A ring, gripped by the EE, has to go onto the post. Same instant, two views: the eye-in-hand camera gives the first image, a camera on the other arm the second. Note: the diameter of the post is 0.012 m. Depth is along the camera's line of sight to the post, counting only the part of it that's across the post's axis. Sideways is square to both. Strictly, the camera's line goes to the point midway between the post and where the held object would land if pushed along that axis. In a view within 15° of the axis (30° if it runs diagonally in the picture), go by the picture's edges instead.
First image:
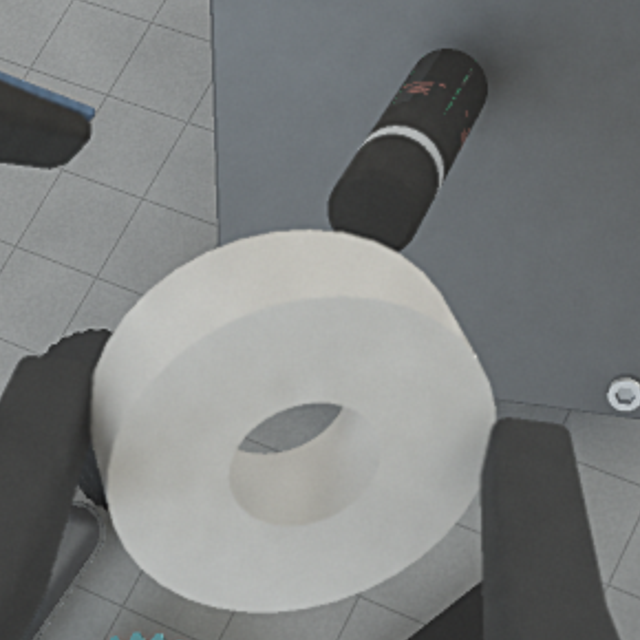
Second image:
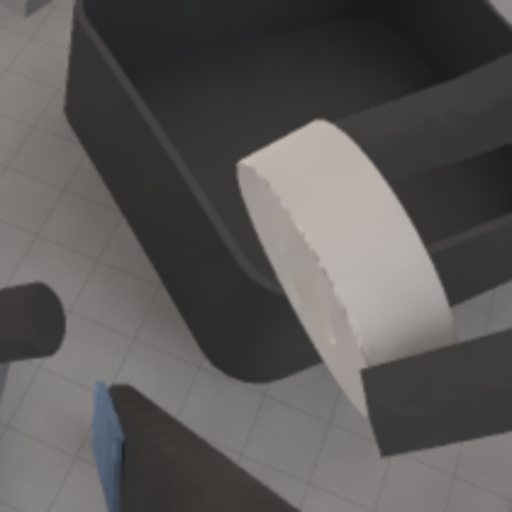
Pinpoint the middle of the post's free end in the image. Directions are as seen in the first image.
x=371, y=216
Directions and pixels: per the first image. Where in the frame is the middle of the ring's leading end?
x=276, y=395
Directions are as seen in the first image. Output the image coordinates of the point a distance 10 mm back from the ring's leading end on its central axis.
x=299, y=451
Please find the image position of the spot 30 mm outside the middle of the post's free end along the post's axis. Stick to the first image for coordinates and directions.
x=307, y=322
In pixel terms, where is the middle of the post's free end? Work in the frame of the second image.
x=48, y=318
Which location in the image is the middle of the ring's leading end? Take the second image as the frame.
x=306, y=293
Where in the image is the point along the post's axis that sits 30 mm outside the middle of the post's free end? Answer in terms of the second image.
x=227, y=288
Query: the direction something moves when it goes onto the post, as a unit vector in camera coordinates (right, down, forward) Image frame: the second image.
[-0.82, 0.15, 0.55]
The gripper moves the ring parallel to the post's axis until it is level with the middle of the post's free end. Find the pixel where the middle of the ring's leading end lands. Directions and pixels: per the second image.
x=59, y=332
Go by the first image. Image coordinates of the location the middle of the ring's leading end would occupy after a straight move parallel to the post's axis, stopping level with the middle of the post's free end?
x=367, y=241
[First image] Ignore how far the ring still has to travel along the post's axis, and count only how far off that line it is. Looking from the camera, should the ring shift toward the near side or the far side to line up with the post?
Near side
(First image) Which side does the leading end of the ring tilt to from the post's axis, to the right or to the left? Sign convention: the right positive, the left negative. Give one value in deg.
-30.1
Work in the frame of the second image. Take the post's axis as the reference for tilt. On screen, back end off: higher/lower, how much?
Higher, 18.6°
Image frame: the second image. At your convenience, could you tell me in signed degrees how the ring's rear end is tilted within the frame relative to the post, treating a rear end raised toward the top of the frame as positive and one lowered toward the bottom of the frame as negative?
+18.6°
